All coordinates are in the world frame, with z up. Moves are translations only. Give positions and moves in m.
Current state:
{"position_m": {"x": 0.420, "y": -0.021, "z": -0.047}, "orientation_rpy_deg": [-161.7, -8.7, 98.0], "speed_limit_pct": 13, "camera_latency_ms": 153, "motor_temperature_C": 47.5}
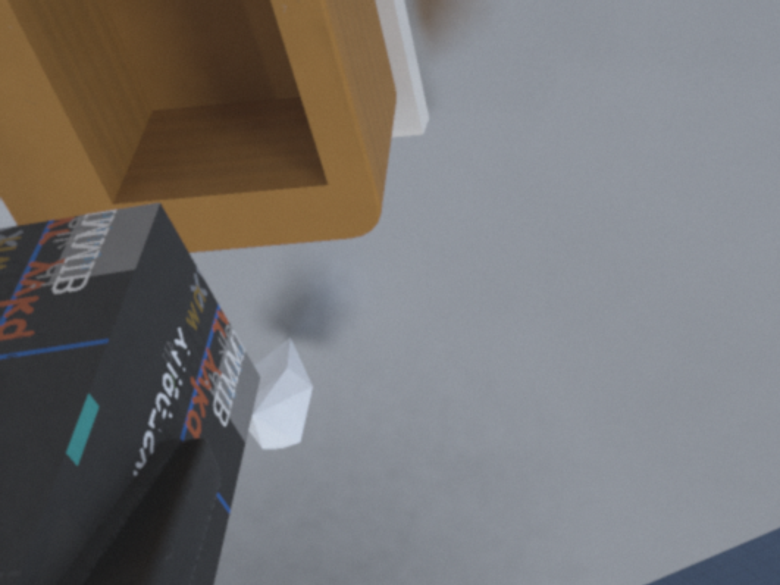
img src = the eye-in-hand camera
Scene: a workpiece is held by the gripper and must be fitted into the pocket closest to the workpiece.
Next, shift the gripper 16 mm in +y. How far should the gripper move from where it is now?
{"x": 0.000, "y": 0.016, "z": 0.000}
